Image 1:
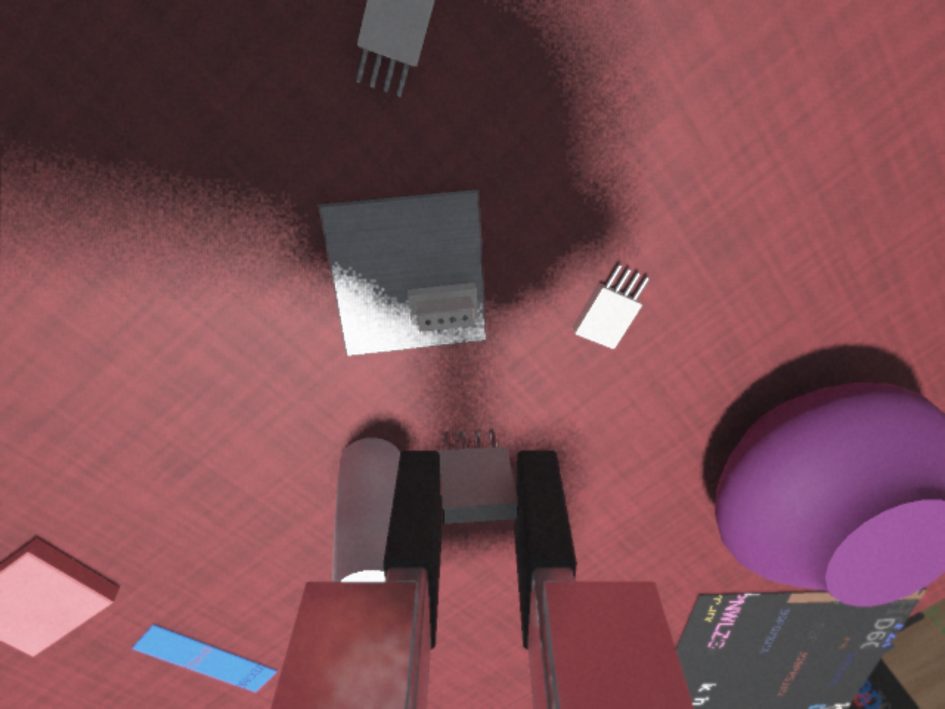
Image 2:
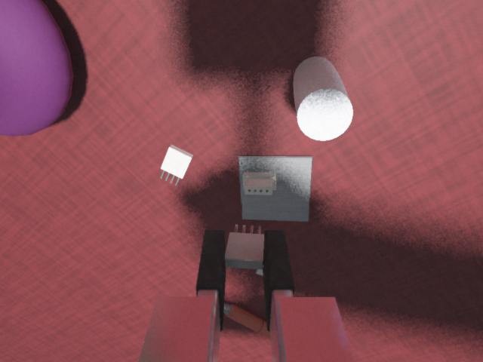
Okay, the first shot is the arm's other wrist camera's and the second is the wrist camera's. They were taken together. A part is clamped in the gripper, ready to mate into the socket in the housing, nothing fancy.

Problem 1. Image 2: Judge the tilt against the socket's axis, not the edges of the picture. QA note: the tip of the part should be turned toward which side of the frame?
Right

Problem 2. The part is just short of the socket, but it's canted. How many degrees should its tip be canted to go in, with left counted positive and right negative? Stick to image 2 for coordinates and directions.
-2°

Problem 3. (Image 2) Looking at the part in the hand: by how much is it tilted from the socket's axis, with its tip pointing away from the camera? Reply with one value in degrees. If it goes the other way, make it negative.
4

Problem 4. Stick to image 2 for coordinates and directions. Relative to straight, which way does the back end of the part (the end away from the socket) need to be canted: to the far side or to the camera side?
Far side

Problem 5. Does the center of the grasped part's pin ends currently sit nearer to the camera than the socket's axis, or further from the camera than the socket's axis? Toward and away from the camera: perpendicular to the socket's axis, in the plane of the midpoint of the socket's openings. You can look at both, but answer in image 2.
Nearer

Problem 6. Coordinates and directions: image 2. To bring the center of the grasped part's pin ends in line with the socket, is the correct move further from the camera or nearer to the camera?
Further

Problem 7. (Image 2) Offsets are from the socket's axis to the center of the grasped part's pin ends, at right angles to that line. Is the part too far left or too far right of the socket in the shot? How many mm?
Left, 2 mm

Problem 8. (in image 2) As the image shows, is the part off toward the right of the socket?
No

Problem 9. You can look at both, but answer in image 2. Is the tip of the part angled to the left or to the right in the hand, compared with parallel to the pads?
Right
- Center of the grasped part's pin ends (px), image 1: x=469, y=432
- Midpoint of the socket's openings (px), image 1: x=446, y=320
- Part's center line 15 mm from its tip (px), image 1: x=475, y=477
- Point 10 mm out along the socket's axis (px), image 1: x=450, y=336
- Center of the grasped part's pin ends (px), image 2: x=248, y=226
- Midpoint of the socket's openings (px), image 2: x=258, y=191
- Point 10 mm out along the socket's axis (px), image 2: x=256, y=200
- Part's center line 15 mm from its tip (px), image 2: x=245, y=247
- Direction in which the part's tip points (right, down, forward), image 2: [0.09, -0.46, 0.88]
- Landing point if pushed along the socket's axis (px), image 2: x=256, y=179
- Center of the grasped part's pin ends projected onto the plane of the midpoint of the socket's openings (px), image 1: x=450, y=345
